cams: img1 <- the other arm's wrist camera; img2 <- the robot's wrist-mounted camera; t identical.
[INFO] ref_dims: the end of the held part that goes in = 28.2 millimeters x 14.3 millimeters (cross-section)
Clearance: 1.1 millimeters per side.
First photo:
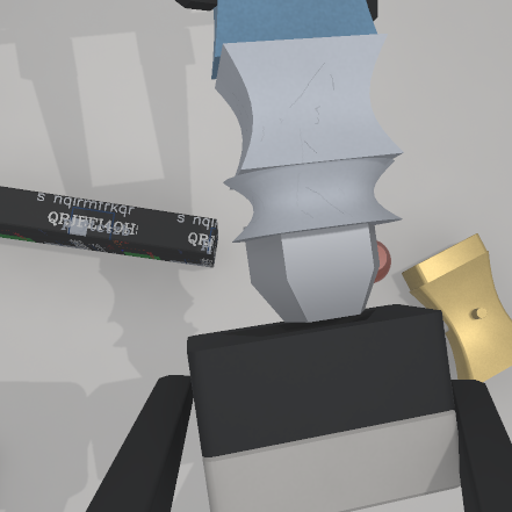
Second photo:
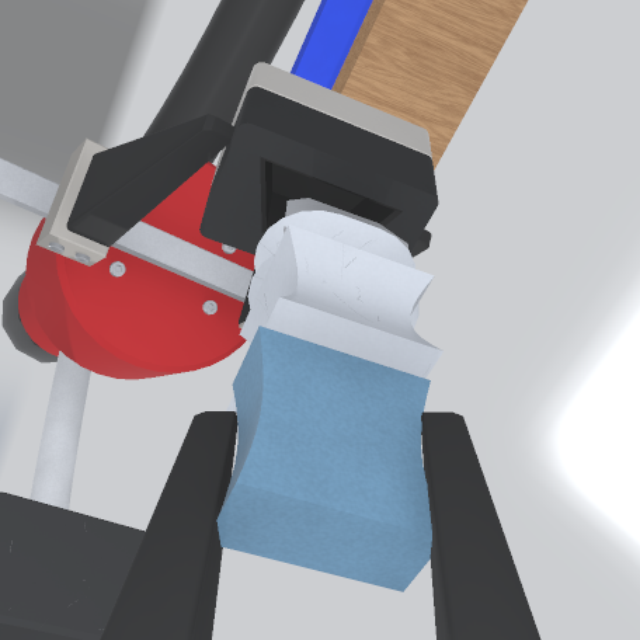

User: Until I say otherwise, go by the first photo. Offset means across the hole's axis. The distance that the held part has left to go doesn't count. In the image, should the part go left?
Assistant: Yes
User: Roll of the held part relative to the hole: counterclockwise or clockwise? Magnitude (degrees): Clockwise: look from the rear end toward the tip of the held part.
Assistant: counterclockwise, 1°
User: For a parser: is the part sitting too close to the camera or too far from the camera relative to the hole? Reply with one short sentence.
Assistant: It is too far from the camera.
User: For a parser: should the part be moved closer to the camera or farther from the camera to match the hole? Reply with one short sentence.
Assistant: It should be moved closer to the camera.
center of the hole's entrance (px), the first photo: (306, 324)
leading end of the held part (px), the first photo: (329, 317)
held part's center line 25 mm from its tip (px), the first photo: (312, 194)
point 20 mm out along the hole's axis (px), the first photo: (293, 226)
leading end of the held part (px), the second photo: (337, 225)
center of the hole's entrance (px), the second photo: (317, 217)
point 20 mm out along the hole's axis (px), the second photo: (313, 268)
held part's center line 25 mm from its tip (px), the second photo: (334, 292)
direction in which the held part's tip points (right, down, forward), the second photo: [0.01, -0.62, 0.78]
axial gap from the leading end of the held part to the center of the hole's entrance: 0.8 mm
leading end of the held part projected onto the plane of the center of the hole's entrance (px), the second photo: (337, 224)
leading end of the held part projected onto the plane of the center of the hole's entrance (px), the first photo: (330, 320)
